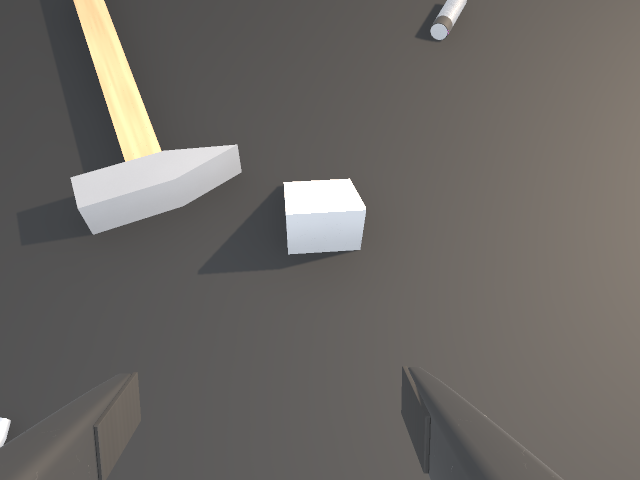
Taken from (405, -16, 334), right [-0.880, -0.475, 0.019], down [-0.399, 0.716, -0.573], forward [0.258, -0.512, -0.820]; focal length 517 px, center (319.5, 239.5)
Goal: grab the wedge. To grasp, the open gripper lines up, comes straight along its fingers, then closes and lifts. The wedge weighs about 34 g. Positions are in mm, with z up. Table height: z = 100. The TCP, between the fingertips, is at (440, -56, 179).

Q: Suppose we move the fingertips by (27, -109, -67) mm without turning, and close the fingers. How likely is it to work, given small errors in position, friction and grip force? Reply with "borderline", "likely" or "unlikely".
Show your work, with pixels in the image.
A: Open fingertips: (267, 233) and (415, 231)
Their height above the table: 12 mm
Way in: clear.
The fingers overlap it by 15 mm from their tips.
Width at the pads: 39 mm
Once gripped, the pads press on it head-on.
Weight: about 34 g
Center of mass: (322, 212)
The pads can hold that.
Answer: likely
